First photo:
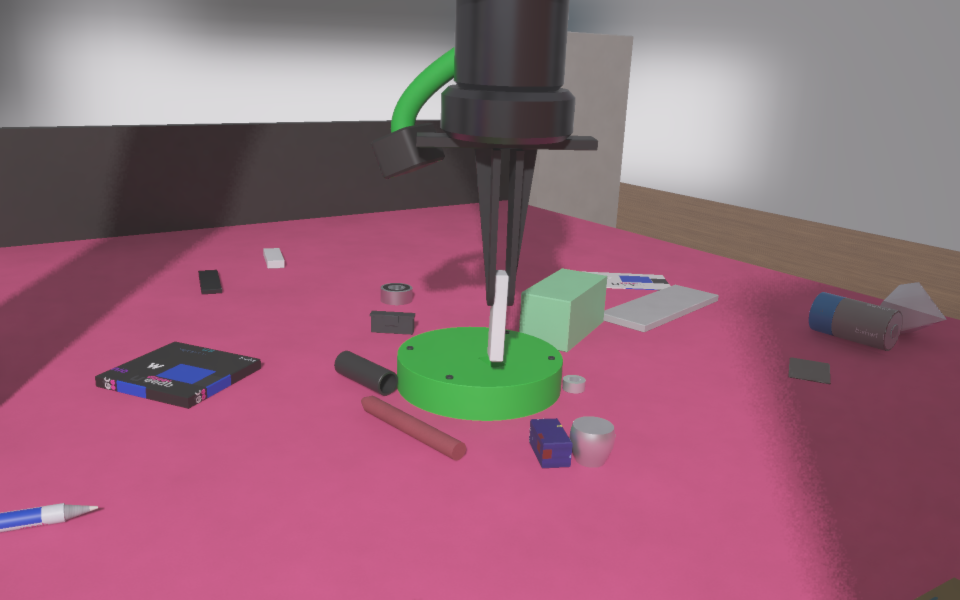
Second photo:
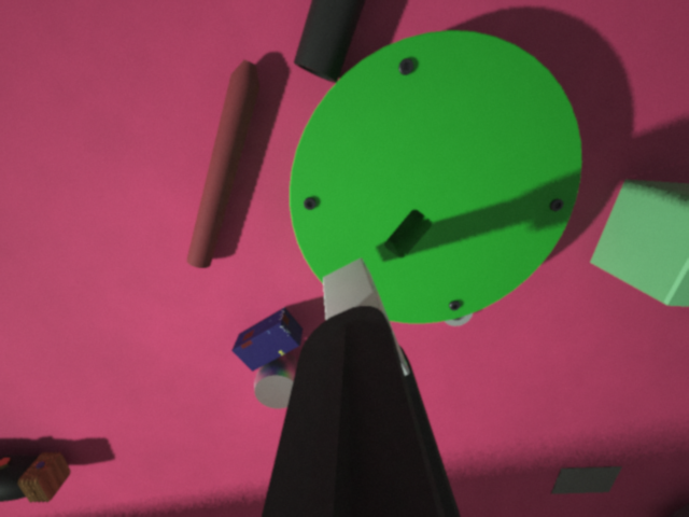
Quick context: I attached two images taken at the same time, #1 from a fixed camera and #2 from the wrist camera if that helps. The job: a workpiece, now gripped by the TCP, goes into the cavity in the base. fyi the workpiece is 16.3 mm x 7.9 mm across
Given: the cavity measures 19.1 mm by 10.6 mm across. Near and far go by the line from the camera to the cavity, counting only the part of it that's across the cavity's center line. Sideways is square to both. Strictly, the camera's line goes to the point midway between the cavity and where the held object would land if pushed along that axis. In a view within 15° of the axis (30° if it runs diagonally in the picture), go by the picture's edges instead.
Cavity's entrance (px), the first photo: [492, 361]
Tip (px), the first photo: [494, 357]
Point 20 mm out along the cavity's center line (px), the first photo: [493, 332]
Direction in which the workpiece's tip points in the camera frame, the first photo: [-0.06, 0.97, 0.23]
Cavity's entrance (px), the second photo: [408, 234]
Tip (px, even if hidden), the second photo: [346, 275]
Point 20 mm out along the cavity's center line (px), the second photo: [420, 253]
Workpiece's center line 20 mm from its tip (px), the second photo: [353, 303]
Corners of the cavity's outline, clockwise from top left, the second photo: [414, 207], [434, 223], [402, 259], [382, 245]
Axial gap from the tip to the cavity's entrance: 13 mm
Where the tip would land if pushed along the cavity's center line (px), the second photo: [345, 260]
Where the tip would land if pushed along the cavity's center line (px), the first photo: [493, 377]

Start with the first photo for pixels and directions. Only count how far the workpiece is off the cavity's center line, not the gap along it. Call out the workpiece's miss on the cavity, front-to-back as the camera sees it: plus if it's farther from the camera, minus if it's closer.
-27 mm

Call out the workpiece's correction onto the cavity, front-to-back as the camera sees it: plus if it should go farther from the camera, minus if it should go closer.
+27 mm

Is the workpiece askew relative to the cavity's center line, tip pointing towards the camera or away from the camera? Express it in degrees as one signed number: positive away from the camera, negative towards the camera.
-3

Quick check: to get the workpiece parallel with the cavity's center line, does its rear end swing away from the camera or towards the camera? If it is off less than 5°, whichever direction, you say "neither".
neither

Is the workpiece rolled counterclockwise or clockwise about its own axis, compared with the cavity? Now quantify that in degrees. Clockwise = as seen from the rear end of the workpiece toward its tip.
Clockwise, 26°

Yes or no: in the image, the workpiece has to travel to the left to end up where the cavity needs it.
Yes

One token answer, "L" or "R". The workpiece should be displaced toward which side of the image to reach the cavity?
L
